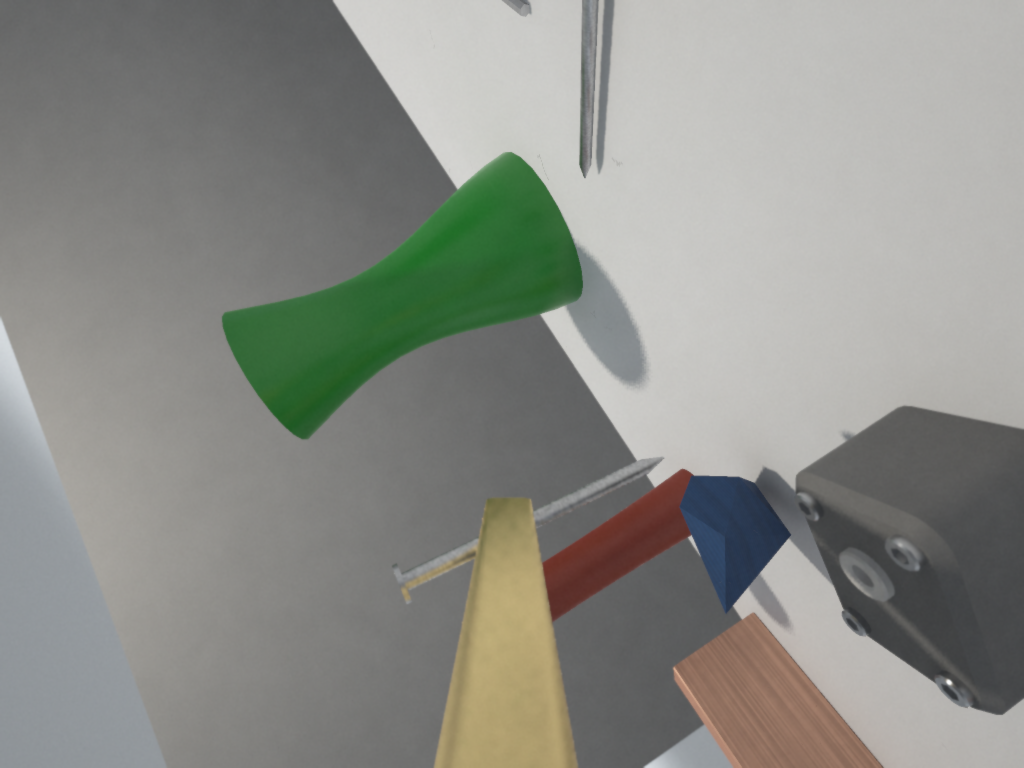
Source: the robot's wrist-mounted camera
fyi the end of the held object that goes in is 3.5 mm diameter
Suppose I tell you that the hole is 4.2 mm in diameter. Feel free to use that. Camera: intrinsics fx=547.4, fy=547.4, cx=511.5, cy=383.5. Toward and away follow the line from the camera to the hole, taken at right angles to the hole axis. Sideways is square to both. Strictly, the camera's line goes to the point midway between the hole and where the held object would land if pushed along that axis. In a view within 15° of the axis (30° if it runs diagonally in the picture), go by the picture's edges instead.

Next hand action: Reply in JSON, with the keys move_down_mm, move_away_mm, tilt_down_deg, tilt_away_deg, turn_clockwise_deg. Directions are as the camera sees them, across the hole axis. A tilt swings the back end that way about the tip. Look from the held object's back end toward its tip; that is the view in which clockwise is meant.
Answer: {"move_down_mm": 36.7, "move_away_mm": -20.5, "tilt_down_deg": 4, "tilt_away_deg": 13, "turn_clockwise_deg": 0}
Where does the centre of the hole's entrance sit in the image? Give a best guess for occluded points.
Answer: [861, 577]
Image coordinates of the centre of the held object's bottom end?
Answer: [663, 457]
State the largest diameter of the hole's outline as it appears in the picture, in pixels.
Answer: 30
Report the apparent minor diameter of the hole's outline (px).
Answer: 10
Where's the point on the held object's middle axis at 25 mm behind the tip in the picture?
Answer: [568, 503]
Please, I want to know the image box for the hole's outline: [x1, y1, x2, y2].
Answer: [850, 566, 872, 588]
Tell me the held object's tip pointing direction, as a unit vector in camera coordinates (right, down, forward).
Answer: [0.89, -0.34, 0.31]
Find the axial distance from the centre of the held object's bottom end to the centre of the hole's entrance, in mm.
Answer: 9
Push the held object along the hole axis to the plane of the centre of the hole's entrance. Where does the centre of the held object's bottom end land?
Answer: [695, 437]
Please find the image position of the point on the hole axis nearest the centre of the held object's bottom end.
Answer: [819, 606]
